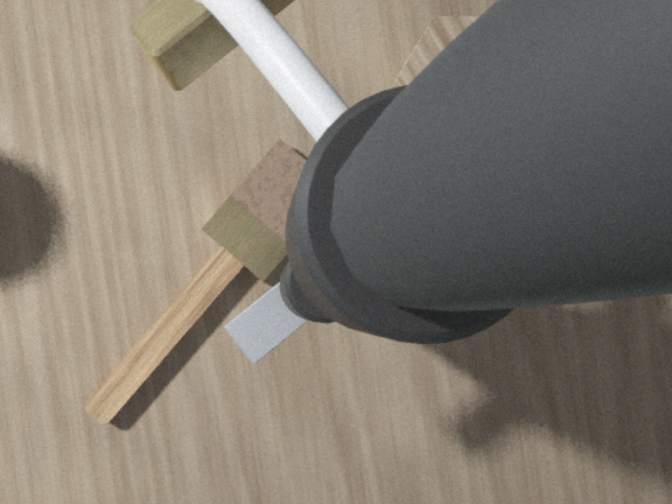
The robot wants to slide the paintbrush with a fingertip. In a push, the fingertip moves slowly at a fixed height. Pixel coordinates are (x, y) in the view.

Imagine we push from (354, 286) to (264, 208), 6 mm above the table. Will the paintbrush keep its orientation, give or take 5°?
No
